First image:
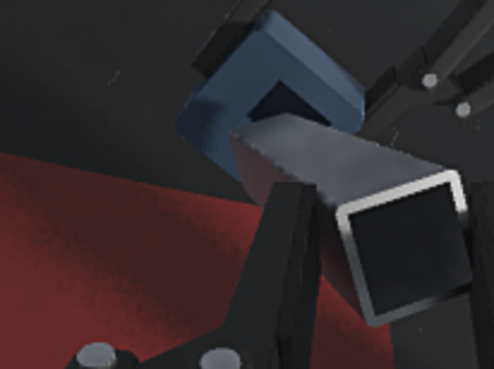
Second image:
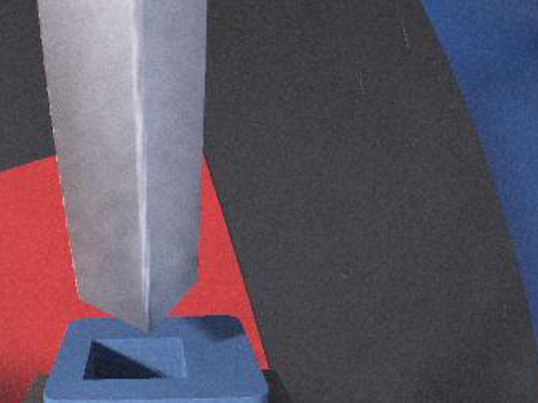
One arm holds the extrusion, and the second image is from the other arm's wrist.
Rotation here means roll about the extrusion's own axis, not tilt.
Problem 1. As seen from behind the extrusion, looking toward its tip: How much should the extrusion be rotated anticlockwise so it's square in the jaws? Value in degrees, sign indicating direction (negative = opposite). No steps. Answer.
-14.3
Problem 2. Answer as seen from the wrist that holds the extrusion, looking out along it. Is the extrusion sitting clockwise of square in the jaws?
No
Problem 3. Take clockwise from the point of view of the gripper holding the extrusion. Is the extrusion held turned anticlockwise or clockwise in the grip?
Anticlockwise
